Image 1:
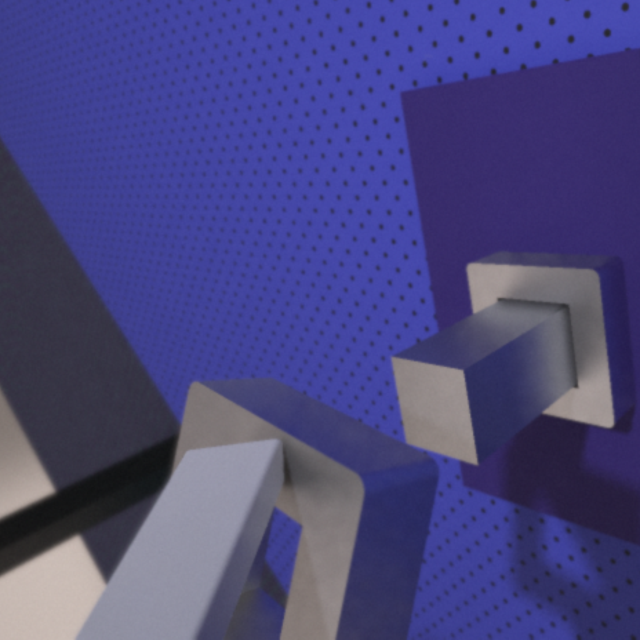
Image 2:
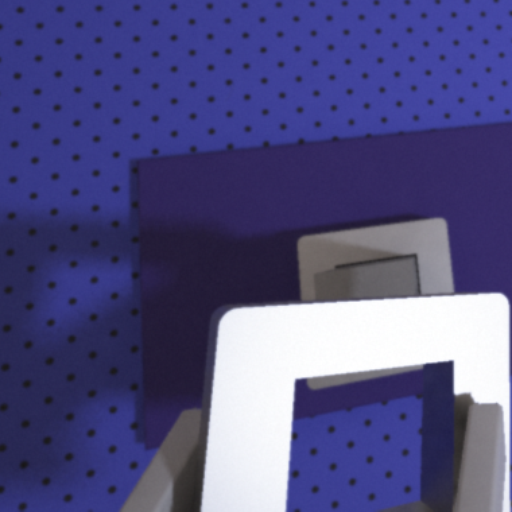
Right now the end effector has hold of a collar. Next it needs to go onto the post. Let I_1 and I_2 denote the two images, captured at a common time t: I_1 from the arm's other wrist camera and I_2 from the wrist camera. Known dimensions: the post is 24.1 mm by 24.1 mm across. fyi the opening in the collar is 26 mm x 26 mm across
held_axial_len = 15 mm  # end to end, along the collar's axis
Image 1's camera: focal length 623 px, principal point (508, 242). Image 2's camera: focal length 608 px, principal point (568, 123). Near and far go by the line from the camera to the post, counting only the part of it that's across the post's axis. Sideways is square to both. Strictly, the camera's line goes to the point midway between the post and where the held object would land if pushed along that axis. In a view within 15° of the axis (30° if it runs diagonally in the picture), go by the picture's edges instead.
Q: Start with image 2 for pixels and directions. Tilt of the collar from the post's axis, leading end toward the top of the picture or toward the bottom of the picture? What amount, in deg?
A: down, 2°
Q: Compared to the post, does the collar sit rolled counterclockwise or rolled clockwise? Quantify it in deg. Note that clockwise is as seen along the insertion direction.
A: clockwise, 8°
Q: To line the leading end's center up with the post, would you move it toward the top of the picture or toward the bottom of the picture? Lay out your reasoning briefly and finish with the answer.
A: Leading end at (351, 436), post at (367, 314)
Gap along the axis ≈ 46.3 mm
Pushed straight on, it lands at (372, 380)
Its miss has a component of 66.8 px toward the bottom of the picture
Scale that way ≈ 4.19 px/mm
Offset = 66.8 / 4.19 = 15.9 mm
Answer: up
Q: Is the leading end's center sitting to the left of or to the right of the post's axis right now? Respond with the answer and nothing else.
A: right
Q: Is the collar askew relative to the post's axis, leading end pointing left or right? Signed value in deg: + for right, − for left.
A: -21
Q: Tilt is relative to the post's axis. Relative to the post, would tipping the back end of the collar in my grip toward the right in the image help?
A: No
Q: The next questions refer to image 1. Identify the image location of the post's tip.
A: (433, 409)
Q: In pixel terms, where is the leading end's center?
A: (316, 548)
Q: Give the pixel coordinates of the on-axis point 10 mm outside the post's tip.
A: (403, 428)
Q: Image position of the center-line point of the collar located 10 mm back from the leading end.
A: (263, 565)
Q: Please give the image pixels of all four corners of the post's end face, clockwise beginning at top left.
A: (391, 356), (463, 370), (478, 465), (406, 443)
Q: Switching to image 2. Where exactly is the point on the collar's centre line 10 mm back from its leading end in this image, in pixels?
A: (368, 448)
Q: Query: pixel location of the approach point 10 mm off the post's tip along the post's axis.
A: (364, 318)
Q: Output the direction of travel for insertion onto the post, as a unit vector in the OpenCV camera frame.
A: [-0.23, 0.19, 0.95]
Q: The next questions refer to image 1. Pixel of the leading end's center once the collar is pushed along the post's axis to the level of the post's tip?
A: (484, 422)
